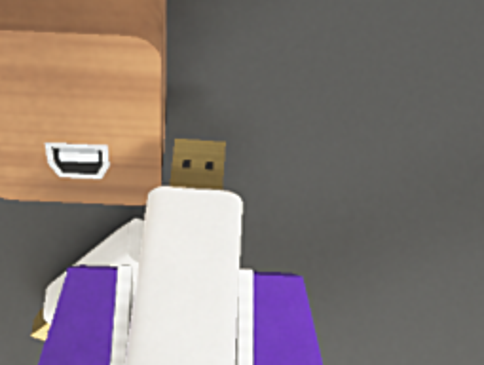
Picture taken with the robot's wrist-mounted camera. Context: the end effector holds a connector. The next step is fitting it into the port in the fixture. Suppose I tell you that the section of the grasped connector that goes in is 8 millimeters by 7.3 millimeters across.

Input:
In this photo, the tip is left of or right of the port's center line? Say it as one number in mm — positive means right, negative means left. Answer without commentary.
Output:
19.7
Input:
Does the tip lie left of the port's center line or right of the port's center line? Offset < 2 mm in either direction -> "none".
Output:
right
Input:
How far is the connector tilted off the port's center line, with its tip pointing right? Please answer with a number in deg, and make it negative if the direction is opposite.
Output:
3
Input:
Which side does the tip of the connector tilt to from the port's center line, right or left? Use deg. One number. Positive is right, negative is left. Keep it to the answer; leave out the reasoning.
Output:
3
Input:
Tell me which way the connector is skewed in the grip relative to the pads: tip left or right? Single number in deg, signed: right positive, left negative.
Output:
3
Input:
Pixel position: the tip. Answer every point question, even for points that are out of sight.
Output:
(199, 155)
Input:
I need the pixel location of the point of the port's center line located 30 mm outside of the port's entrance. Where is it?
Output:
(56, 324)
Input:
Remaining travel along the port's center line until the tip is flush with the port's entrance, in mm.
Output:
2.1 mm
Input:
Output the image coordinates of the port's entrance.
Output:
(78, 161)
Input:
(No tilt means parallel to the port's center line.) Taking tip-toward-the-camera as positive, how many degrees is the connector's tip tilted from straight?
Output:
-9 degrees
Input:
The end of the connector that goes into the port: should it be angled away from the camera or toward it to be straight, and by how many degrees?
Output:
Toward the camera, 9°
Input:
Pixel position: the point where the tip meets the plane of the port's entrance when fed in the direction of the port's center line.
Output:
(200, 144)
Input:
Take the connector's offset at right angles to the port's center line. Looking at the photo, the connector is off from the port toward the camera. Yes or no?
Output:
Yes
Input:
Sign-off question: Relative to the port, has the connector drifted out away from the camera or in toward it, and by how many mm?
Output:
In toward the camera, 7.5 mm
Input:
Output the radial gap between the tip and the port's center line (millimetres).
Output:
21.1 mm
